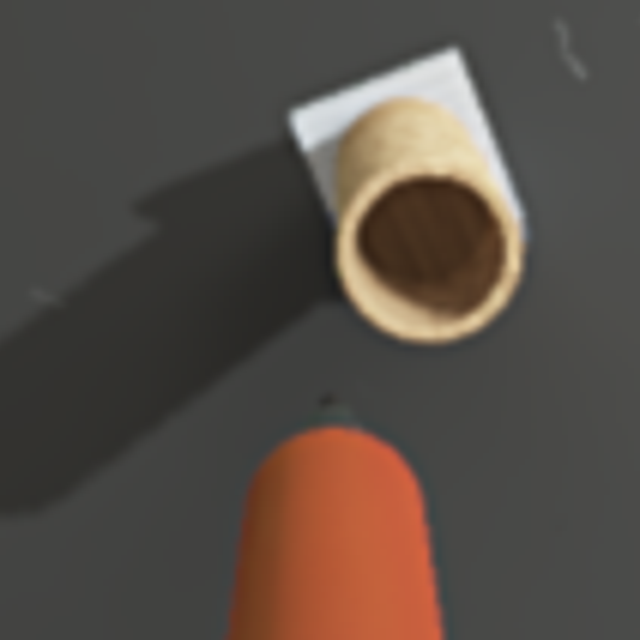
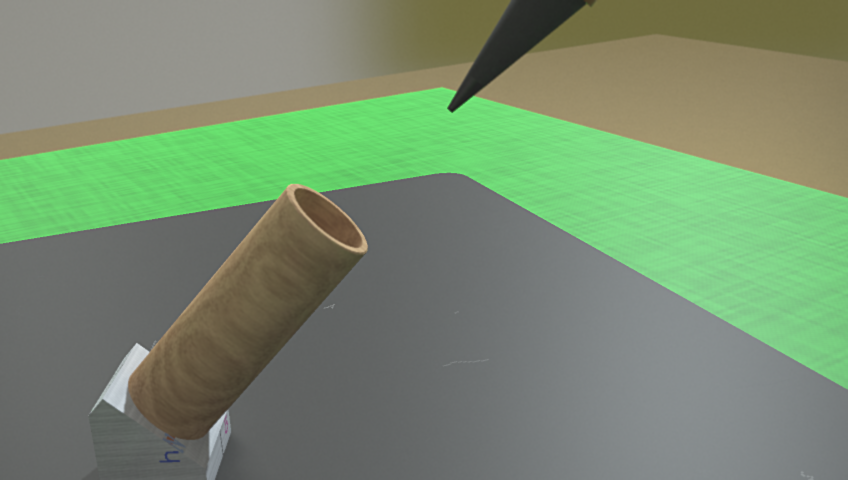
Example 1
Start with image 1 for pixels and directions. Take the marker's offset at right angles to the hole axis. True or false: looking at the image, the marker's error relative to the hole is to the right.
False
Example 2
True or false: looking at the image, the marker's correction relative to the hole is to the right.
True
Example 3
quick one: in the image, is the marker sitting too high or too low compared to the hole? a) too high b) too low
b
